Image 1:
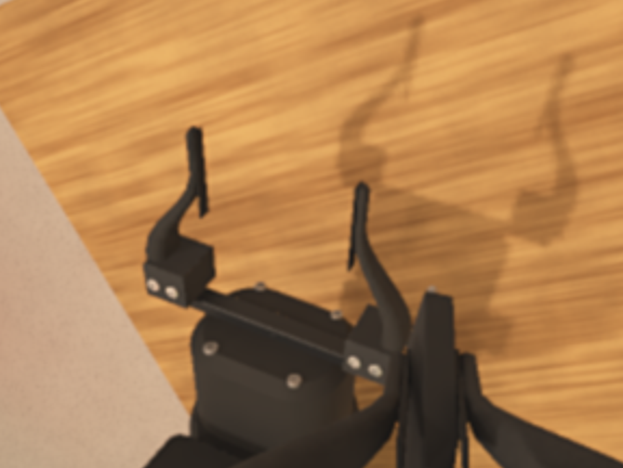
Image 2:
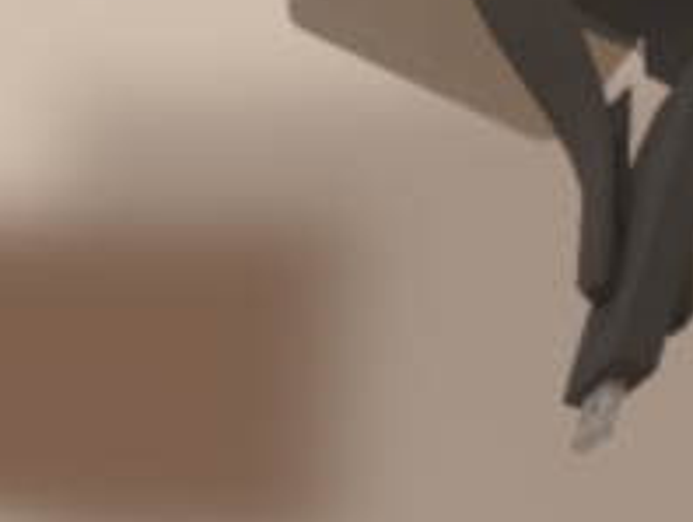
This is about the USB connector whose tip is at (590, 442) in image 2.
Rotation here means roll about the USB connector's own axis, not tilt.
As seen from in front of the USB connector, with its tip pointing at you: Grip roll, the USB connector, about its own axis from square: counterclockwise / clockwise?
Counterclockwise

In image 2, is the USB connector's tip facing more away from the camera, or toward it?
Toward
